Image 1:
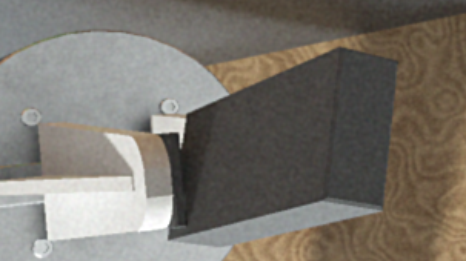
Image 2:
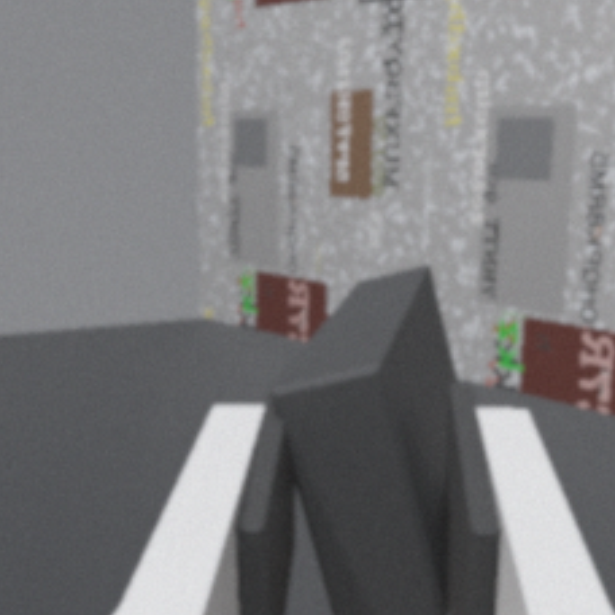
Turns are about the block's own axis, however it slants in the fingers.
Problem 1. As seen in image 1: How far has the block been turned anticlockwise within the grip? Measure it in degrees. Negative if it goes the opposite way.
-15
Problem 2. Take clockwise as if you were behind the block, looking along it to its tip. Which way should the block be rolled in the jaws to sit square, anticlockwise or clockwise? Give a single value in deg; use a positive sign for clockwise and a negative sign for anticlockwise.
15
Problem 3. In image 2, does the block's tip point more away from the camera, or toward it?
Away
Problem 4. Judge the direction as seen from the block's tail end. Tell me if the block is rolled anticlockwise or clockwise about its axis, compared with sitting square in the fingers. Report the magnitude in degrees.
Anticlockwise, 15°
